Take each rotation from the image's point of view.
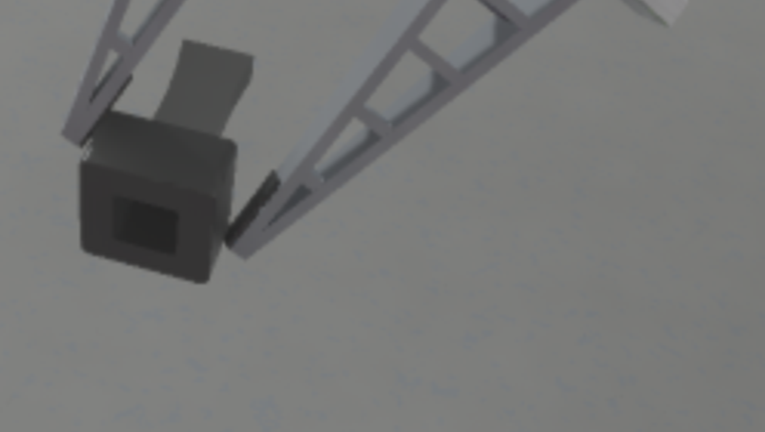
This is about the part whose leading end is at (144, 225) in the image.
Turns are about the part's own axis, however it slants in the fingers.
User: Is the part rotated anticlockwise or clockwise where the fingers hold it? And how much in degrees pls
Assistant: 30 deg anticlockwise
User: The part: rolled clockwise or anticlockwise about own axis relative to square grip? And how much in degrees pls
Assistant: 30 deg anticlockwise
